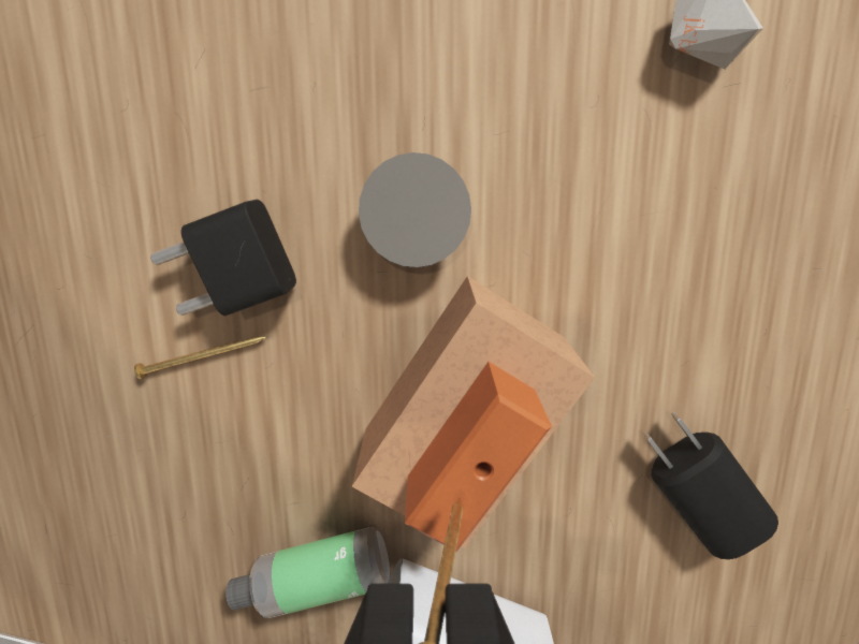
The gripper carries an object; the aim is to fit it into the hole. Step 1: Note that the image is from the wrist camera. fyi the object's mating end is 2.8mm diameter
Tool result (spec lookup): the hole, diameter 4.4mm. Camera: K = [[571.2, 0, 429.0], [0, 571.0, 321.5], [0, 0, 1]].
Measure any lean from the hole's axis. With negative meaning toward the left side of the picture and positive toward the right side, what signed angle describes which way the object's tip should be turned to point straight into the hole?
-8.7°
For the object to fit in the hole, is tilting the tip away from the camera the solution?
No
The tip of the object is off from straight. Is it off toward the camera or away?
away
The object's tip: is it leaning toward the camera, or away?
away
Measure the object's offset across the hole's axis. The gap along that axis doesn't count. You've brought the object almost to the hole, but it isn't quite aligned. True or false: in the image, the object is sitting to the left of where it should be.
True
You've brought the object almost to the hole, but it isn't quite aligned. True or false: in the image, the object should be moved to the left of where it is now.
False
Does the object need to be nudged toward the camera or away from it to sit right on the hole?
Toward it
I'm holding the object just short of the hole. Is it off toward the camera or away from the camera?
It's off away from the camera.
